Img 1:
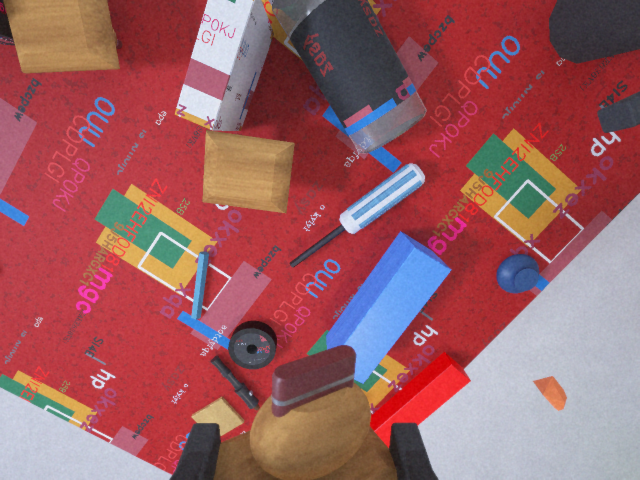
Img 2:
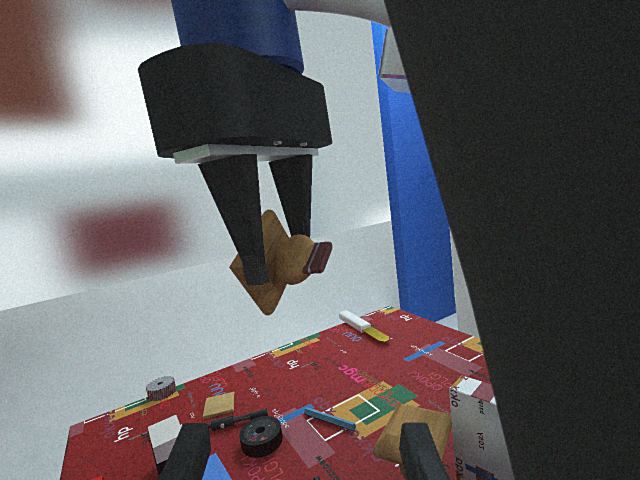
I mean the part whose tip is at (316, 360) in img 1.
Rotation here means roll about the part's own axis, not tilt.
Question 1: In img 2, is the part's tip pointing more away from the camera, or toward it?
Toward
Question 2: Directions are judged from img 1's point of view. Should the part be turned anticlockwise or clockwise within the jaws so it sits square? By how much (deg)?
Clockwise, 30 degrees
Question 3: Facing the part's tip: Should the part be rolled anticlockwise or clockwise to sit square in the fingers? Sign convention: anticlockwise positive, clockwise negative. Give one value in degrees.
-30
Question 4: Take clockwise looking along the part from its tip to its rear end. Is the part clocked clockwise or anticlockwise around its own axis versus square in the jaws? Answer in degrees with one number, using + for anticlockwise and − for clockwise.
+30
